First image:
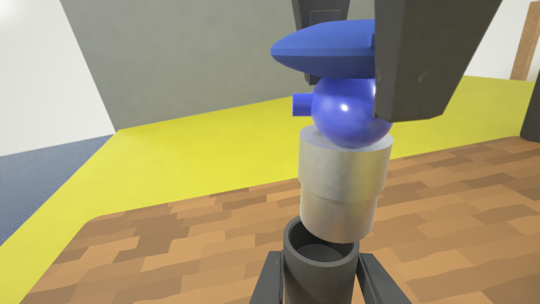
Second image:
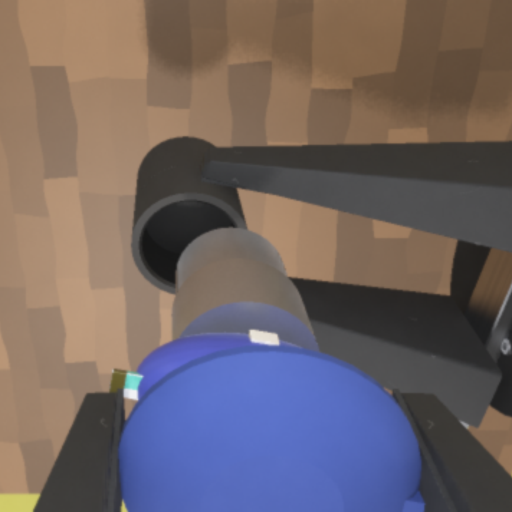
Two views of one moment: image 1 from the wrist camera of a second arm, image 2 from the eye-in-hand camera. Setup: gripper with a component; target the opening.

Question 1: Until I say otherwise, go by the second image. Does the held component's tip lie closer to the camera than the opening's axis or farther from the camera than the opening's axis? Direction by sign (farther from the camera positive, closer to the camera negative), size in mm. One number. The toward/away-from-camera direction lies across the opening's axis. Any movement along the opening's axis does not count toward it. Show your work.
The second image: tip at (229, 272), opening at (190, 246)
The first image: tip at (334, 218), opening at (320, 235)
Let g be the gap along the axis, d the offset away from the second image's camera, and s the offset to the right in the second image
s ≈ 10.5 mm
In the second image it looks 8.1 mm out along the axis: 0.51 g + 0.86 d - 0.04 s = 8.1
In the first image it looks 7.8 mm out along the axis: 0.74 g - 0.31 d - 0.6 s = 7.8
Solving: g = 18.6 mm, d = -1.1 mm
=> -1.1
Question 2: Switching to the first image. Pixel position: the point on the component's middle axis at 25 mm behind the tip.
(340, 167)
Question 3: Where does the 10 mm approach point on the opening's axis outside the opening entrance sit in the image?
(321, 219)
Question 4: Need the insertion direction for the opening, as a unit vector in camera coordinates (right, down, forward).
[0.04, 0.91, 0.40]
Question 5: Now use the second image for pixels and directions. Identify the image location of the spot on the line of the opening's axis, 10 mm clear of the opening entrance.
(191, 263)
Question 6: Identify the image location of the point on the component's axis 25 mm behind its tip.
(239, 327)
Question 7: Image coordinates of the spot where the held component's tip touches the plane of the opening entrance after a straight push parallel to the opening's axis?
(223, 239)
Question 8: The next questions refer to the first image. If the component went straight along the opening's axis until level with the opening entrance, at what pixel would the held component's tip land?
(332, 251)
